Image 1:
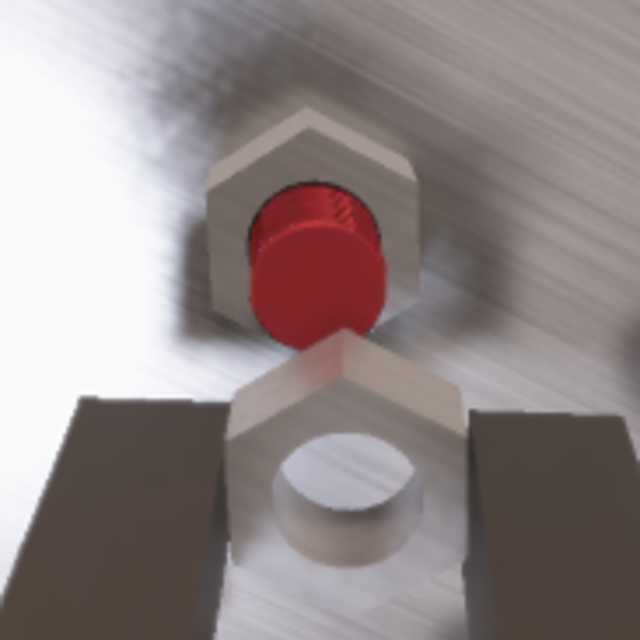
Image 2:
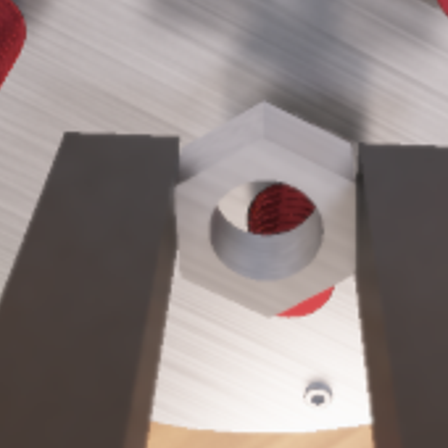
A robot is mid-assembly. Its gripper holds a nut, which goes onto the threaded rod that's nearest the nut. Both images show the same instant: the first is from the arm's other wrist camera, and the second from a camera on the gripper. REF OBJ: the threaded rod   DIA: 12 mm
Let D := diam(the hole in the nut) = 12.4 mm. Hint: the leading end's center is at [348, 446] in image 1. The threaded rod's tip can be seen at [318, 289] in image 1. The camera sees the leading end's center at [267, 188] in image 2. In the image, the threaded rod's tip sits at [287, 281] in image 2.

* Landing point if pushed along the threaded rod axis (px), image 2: [267, 183]
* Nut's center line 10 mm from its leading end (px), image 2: [266, 230]
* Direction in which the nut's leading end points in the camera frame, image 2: [0.03, -0.43, 0.90]
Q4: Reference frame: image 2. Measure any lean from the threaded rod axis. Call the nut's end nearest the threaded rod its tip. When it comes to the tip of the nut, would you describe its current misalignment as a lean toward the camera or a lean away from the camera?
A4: Away
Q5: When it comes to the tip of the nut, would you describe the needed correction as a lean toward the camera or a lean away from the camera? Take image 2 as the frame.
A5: Toward
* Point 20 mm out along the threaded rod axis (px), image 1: [327, 367]
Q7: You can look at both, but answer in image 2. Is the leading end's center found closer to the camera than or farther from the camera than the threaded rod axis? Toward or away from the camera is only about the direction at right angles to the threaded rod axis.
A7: Closer
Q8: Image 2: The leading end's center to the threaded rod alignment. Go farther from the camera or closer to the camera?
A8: Farther
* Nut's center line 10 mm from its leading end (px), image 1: [346, 501]
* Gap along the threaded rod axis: 1.1 mm
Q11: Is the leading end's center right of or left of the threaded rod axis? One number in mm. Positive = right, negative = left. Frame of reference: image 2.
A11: -3.6
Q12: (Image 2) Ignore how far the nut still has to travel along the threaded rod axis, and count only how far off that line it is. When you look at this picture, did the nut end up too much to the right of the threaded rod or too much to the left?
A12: left
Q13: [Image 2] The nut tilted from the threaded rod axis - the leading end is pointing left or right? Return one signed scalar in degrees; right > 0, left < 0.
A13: -3
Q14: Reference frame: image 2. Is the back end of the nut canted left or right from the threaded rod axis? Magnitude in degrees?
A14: Right, 3°
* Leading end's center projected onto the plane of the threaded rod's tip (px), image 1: [347, 441]
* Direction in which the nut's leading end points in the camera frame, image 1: [0.03, -0.43, 0.90]
